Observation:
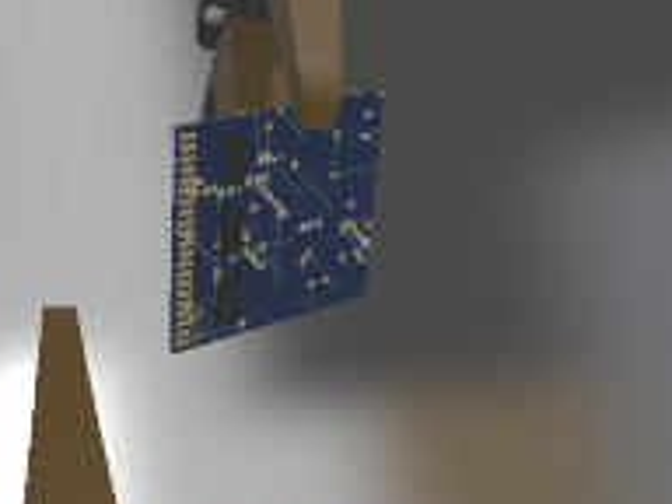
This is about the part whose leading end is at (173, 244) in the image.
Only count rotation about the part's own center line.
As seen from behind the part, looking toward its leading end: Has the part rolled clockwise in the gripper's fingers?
yes
